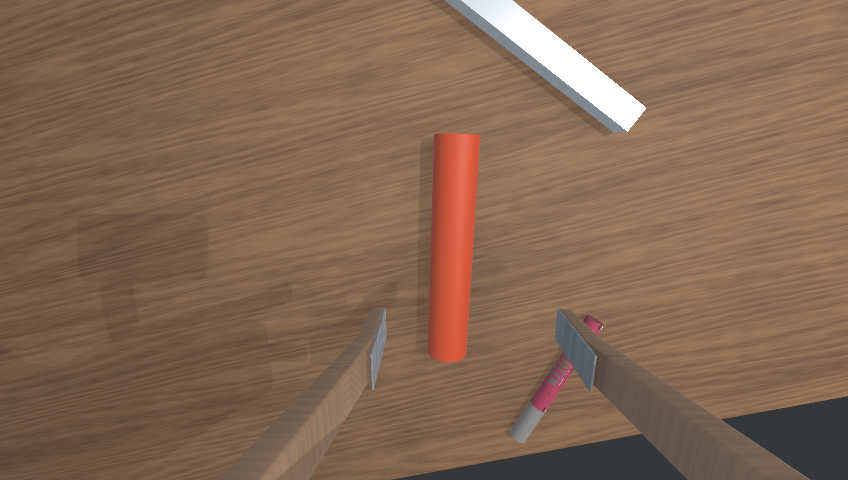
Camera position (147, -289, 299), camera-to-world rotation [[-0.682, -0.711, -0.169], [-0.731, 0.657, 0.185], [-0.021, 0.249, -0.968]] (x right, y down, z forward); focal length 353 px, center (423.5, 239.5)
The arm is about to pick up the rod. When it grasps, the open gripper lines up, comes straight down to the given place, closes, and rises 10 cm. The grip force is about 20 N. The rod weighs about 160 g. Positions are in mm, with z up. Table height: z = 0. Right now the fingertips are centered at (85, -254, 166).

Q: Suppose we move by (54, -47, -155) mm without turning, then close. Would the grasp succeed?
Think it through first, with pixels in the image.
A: Open fingertips: (404, 146) and (493, 146)
Their height above the table: 11 mm
Way in: clear.
The fingers overlap it by 24 mm from their tips.
Width at the pads: 34 mm
Once gripped, the pads press on it head-on.
Weight: about 160 g
Center of mass: (451, 251), 84 mm horizontally from the middle of where it's gripped
The pads can hold that.
Answer: Yes
